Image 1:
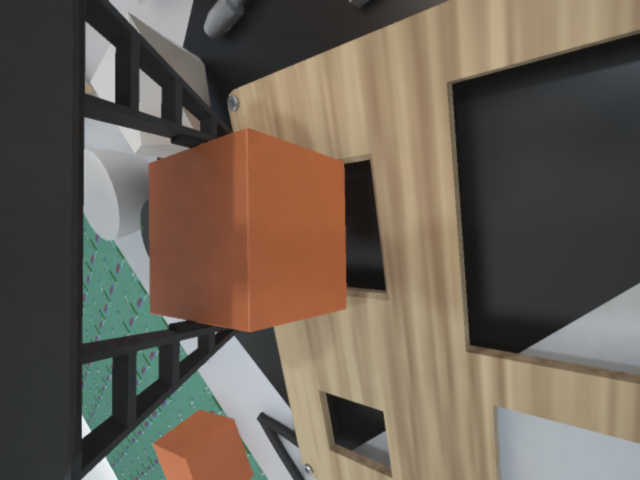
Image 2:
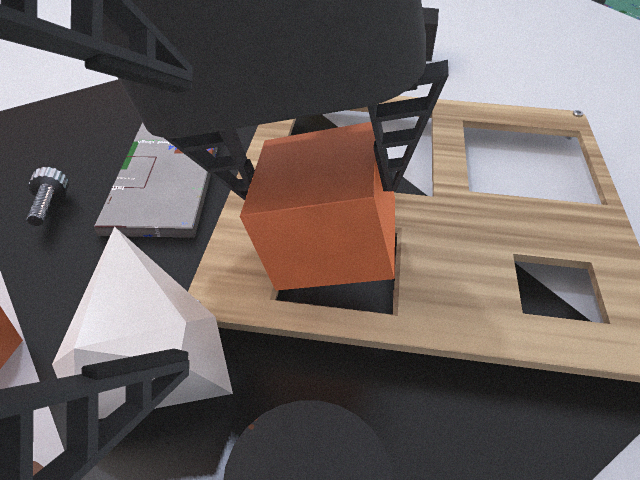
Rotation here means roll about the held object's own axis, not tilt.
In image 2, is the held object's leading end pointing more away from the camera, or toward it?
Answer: away

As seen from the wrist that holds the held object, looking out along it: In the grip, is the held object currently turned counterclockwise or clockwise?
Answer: counterclockwise

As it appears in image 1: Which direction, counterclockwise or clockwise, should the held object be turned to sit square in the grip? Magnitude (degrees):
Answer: clockwise, 2 degrees
